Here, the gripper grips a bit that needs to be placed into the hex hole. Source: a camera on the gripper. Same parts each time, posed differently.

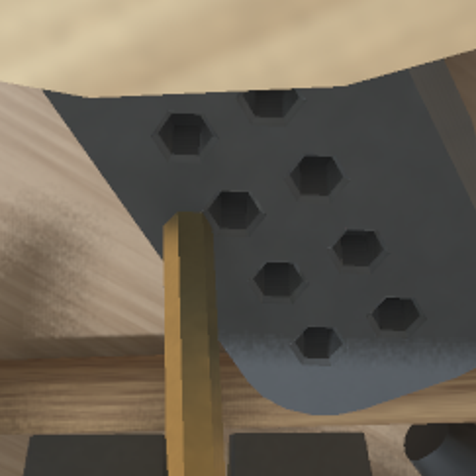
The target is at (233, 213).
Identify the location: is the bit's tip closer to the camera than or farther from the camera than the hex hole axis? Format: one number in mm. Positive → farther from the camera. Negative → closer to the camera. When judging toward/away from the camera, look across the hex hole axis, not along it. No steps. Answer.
+0.3
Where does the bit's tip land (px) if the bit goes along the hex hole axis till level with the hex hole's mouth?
(189, 213)
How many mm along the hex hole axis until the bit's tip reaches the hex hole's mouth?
1.9 mm

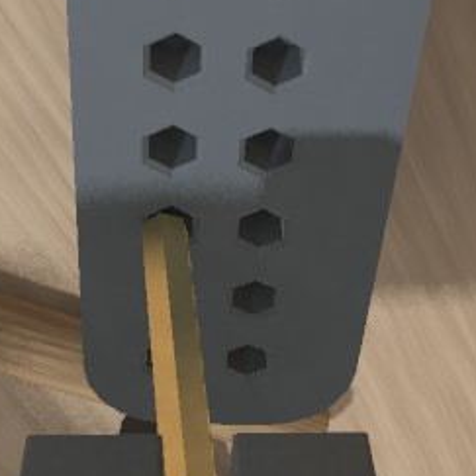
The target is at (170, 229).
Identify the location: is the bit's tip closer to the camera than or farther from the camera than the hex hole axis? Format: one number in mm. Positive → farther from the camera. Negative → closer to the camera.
-1.0
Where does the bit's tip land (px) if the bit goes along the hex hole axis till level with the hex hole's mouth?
(164, 221)
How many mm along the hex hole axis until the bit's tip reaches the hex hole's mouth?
1.0 mm

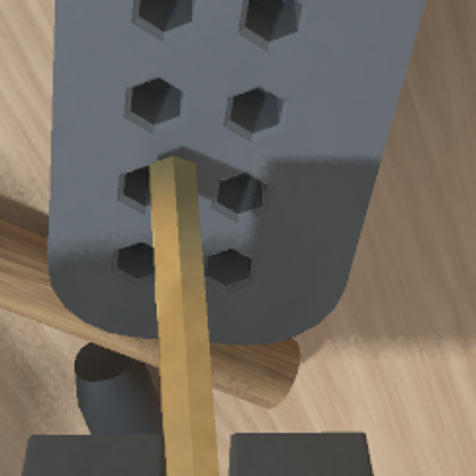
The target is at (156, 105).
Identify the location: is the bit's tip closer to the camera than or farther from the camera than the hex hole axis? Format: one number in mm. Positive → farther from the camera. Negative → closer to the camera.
+6.2
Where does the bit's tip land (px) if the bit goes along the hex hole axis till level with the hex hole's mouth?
(172, 164)
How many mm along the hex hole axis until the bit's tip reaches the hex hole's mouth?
0.6 mm

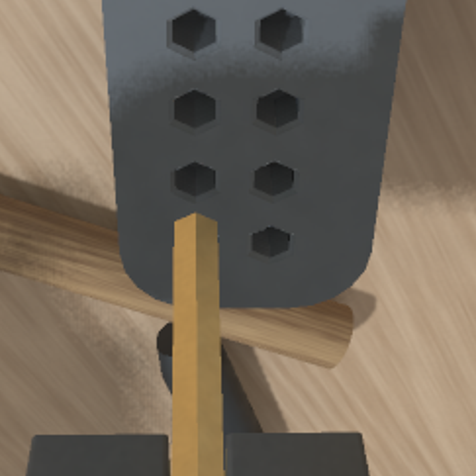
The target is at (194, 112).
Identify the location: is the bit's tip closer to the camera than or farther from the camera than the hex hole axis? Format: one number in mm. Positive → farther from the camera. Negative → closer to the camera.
0.0
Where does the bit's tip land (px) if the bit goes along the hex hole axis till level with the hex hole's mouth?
(194, 112)
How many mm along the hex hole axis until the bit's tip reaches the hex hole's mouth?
17.5 mm

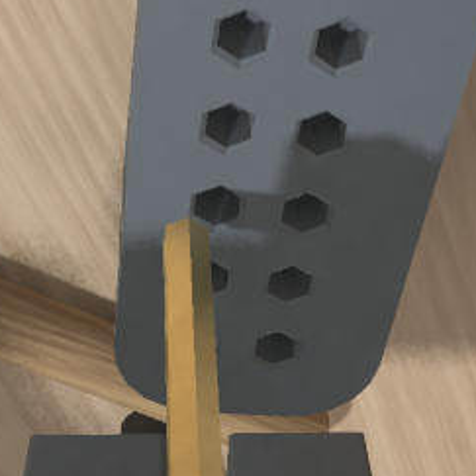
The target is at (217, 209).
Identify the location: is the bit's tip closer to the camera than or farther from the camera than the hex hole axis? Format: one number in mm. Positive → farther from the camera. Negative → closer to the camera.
-0.6
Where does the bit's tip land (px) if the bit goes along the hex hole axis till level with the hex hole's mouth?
(185, 205)
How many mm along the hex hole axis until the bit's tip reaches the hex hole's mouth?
4.3 mm

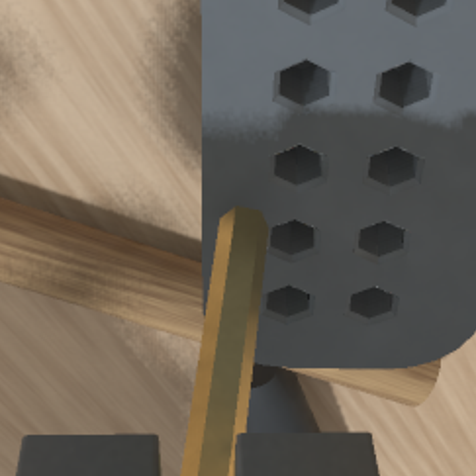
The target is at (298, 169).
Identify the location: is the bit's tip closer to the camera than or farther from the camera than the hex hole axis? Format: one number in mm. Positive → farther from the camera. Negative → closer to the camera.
+4.3
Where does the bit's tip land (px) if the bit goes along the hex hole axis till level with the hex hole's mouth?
(244, 205)
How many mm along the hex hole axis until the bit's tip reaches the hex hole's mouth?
2.1 mm

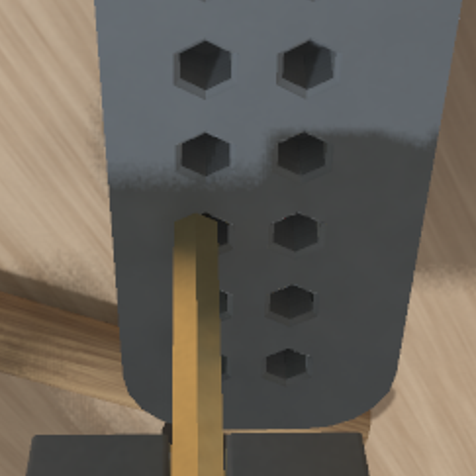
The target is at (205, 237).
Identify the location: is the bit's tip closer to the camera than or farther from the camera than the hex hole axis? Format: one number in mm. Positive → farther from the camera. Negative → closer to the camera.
-1.1
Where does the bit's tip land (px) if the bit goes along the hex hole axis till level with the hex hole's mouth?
(195, 228)
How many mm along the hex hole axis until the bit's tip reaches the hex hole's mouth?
0.2 mm

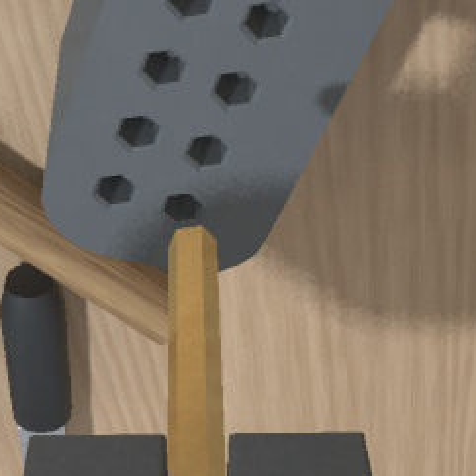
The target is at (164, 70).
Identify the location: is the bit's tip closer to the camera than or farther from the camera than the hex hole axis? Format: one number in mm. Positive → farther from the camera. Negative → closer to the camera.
-1.5
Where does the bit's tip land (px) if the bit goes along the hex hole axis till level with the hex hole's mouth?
(191, 58)
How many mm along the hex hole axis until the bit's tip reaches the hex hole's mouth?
29.6 mm
